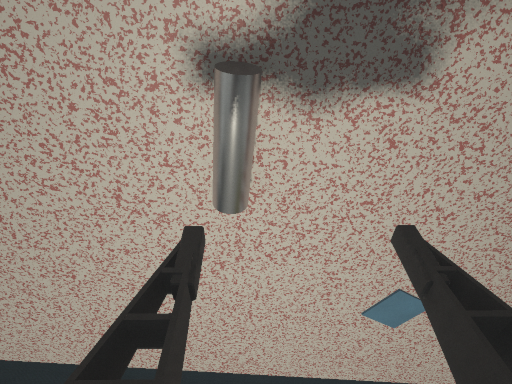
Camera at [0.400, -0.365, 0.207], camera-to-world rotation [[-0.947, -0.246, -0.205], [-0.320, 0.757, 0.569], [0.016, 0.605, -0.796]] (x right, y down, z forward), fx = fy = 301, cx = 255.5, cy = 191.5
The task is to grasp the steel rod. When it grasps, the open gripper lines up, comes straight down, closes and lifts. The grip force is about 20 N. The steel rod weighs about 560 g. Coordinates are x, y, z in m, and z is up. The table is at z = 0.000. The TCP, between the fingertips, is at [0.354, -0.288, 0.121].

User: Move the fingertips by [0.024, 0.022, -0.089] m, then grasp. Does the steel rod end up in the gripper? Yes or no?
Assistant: No

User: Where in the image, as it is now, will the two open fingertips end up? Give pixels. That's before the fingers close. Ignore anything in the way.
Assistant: [177, 152] and [292, 152]

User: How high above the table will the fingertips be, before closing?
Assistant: 0.032 m
